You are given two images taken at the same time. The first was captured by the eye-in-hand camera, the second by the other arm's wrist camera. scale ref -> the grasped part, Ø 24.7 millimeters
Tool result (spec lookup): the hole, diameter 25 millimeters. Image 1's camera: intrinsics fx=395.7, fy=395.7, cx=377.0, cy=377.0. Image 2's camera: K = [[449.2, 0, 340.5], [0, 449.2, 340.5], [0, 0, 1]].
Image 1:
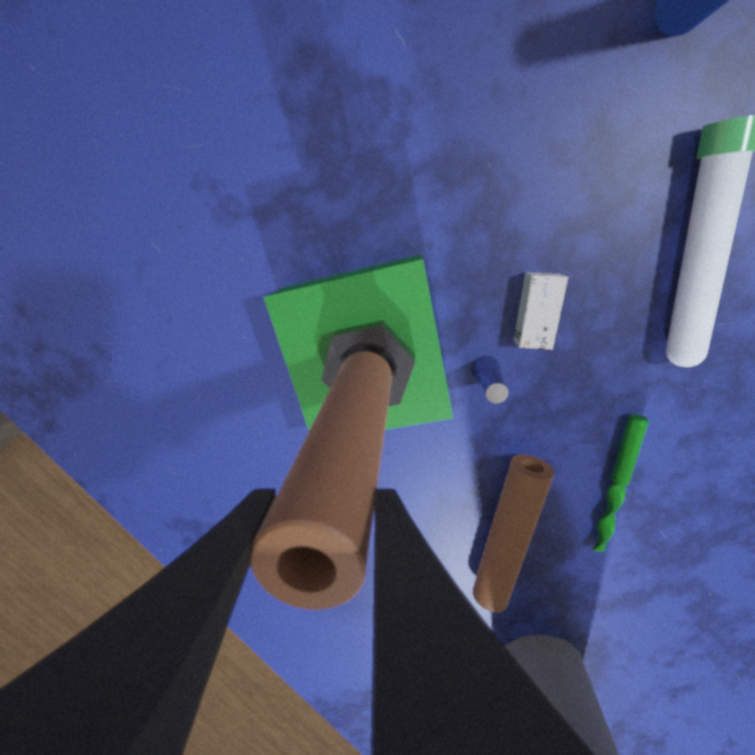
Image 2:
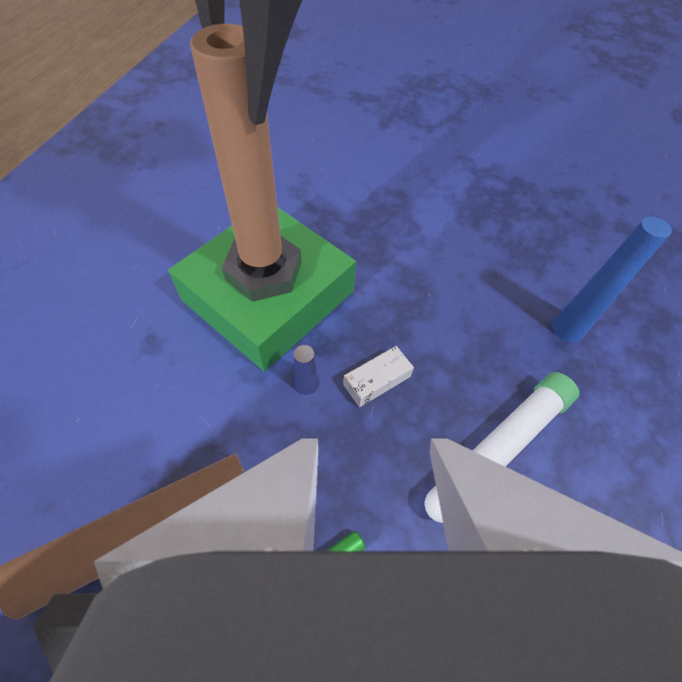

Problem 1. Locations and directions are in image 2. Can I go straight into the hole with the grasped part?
Yes. It's lined up and straight, so push it straight in.

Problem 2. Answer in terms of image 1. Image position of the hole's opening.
(367, 371)

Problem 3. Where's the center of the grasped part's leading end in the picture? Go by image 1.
(365, 376)

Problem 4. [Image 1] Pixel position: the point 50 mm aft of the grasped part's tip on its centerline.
(349, 428)

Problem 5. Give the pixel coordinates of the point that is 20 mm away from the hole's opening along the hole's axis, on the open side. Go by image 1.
(362, 387)

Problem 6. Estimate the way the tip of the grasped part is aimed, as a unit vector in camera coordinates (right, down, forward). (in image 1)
[0.08, -0.36, 0.93]

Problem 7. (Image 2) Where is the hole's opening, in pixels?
(261, 258)

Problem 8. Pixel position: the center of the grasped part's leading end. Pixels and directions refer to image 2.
(260, 250)

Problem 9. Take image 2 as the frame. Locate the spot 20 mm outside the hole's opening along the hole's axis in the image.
(257, 234)

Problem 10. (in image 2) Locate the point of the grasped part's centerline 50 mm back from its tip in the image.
(248, 178)

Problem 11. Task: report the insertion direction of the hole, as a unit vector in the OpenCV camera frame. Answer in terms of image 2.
[-0.03, 0.51, 0.86]

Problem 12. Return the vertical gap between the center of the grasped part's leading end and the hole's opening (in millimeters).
7.2 mm

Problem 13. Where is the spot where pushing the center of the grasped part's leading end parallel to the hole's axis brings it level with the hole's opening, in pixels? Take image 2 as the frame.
(261, 258)

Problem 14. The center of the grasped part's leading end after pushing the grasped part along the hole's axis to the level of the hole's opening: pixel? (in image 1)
(367, 371)
